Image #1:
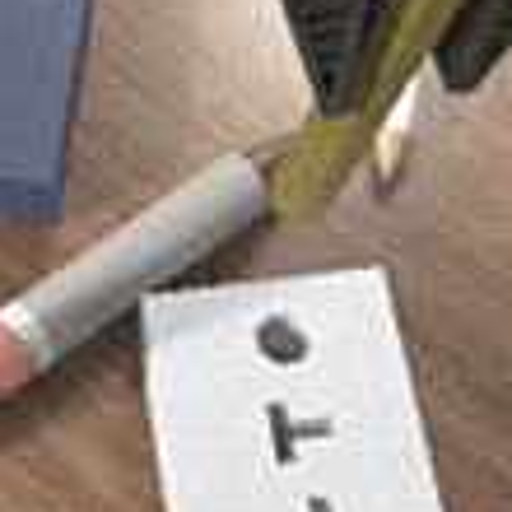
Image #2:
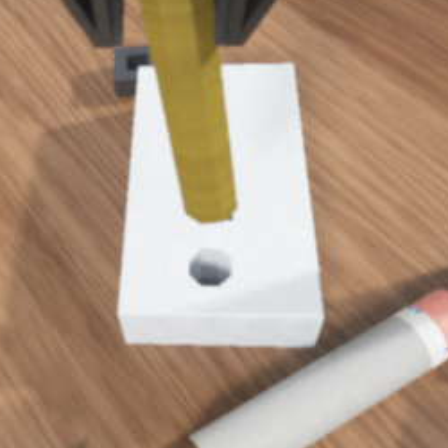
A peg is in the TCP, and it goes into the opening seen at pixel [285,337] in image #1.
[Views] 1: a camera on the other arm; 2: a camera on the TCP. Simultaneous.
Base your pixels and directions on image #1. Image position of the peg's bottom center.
(301, 196)

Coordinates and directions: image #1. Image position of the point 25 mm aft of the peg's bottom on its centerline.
(338, 131)

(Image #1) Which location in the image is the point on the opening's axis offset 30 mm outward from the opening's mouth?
(302, 265)

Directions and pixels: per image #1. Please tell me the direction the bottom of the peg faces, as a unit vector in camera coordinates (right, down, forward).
[-0.14, 0.27, 0.95]

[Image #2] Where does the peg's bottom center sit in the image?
(210, 203)

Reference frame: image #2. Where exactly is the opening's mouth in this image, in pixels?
(209, 265)

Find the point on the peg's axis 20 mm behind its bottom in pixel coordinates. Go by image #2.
(199, 132)

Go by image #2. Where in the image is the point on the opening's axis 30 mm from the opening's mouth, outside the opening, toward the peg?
(209, 204)

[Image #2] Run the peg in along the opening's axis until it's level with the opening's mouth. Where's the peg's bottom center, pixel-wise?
(211, 291)

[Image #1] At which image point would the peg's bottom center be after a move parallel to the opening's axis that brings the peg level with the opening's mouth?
(277, 306)

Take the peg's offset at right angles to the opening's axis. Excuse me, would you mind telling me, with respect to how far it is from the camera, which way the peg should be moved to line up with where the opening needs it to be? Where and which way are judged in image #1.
Nearer the camera

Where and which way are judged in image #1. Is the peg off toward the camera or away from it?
away

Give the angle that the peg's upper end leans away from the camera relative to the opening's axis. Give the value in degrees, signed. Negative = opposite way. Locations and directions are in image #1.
-5

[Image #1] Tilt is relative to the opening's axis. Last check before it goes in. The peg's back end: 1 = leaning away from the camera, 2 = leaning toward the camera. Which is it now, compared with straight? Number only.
2

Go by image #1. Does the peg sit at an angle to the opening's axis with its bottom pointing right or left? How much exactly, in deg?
9° left

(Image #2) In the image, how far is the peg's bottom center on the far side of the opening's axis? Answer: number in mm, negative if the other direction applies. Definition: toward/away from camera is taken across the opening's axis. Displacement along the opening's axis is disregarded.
-7.7
